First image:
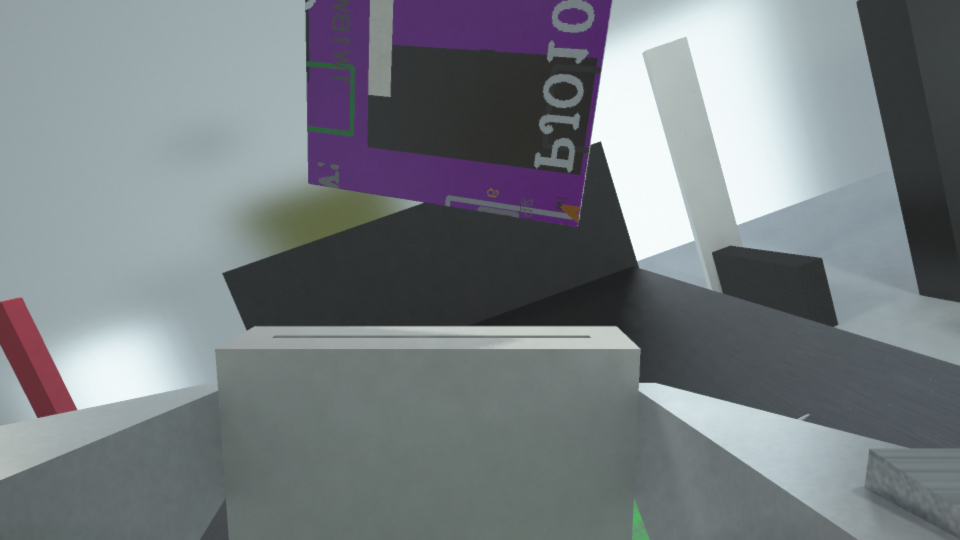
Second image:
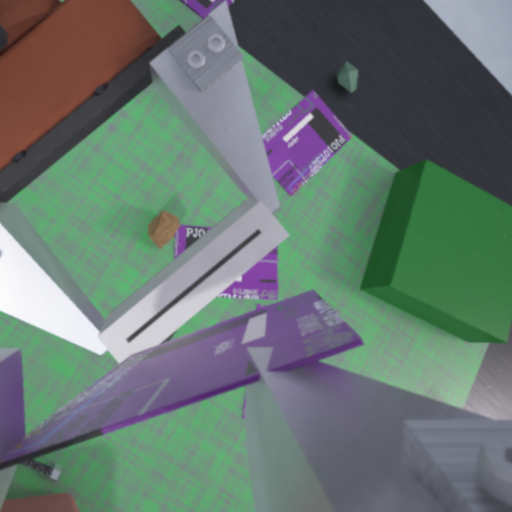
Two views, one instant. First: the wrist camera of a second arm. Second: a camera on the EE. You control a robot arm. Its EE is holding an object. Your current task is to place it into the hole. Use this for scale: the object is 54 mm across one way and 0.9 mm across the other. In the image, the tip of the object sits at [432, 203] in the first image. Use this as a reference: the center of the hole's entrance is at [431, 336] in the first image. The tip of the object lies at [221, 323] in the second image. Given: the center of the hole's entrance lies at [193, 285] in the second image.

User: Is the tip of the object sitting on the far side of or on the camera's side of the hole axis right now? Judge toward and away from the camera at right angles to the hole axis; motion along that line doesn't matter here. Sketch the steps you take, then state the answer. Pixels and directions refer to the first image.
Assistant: Tip at [432, 203], hole at [431, 336]
Gap along the axis ≈ 22.7 mm
Pushed straight in, it lands at [434, 323]
Its miss has a component of 13.3 px away from the camera
Scale that way ≈ 1.38 px/mm
Offset = 13.3 / 1.38 = 9.6 mm
Answer: Far side
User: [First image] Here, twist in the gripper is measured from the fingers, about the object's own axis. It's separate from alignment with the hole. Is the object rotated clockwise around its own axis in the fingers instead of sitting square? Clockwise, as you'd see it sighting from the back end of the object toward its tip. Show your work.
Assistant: Across its tip, its midline runs from [315, 184] to [569, 225]
Square in the fingers, that would run from [347, 180] to [549, 234]
So it's rolled about 20° counterclockwise
Answer: No
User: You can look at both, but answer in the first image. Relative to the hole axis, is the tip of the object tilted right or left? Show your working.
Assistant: Tip at [432, 203]
30 mm back along its center line: [443, 26]
If it were straight, that would be at [430, 32]
The difference has a component of 12.4 px right
At about 5.84 px/mm, that's 12.4 / 5.84 = 2.1 mm
Its back end leans asin(2.1 / 30) = 4° that way, so its tip points left
Answer: Left
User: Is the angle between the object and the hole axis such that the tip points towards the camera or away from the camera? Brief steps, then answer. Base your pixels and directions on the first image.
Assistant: If it were straight, the object would be seen about 89° from end-on
It's seen about 79° from end-on
Its back end leans 89 - 79 = 10° towards the camera, so its tip points away from the camera
Answer: Away
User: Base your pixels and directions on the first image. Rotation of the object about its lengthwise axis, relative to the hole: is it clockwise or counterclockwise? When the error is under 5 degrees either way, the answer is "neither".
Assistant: Clockwise
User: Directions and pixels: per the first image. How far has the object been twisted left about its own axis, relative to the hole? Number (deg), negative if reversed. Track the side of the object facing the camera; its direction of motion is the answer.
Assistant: 19
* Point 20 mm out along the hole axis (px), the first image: [430, 220]
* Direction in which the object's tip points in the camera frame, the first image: [-0.09, 0.95, 0.31]
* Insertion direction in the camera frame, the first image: [0.00, 0.99, 0.14]
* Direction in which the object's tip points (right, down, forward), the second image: [0.14, 0.06, 0.99]
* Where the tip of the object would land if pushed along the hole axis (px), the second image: [214, 308]
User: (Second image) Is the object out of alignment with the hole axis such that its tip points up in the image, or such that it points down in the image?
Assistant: Down
